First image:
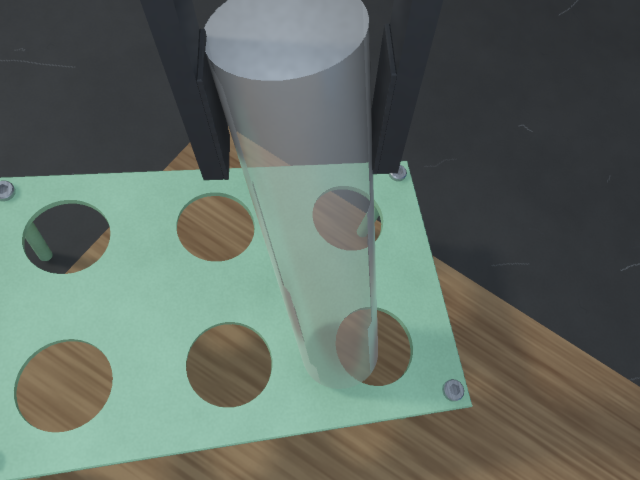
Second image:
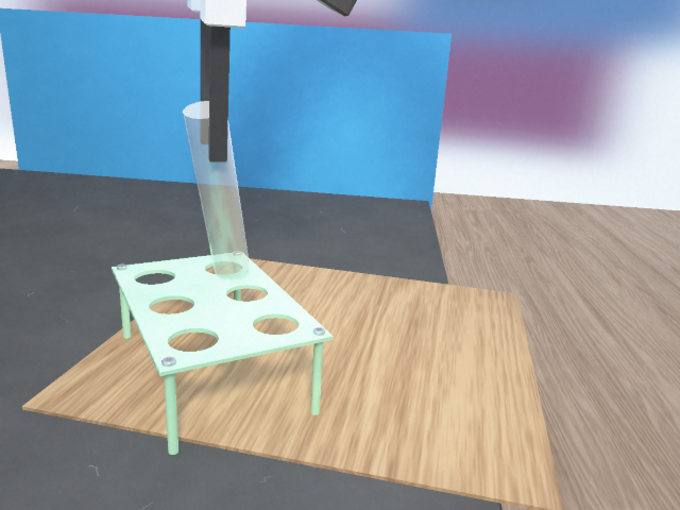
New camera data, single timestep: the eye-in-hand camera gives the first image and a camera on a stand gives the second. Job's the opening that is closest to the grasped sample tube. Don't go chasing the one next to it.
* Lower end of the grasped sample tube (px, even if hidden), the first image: (340, 353)
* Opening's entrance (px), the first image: (374, 345)
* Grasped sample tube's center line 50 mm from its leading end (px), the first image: (325, 263)
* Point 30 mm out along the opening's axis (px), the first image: (406, 317)
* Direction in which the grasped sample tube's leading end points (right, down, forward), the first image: [0.10, 0.57, 0.81]
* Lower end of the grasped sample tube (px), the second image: (232, 269)
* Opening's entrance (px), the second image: (223, 267)
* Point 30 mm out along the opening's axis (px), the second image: (223, 225)
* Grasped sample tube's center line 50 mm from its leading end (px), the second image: (221, 204)
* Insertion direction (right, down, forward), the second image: [-0.06, 0.94, 0.34]
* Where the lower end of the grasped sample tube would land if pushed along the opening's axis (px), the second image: (232, 274)
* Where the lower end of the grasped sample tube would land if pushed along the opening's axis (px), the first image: (337, 355)

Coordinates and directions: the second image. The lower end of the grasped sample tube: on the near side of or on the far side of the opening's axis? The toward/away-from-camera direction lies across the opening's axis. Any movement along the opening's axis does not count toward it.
Near side

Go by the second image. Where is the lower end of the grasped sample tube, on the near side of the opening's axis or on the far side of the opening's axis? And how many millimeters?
Near side, 11.2 mm

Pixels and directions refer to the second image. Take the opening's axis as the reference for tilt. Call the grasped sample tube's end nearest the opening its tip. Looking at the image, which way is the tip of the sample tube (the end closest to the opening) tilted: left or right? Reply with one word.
right

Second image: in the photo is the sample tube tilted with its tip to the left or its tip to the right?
right

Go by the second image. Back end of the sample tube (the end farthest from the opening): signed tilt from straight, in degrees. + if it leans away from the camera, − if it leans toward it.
-18°

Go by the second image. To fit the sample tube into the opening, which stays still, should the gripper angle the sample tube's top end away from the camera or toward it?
Angle the top end 18 degrees away from the camera.
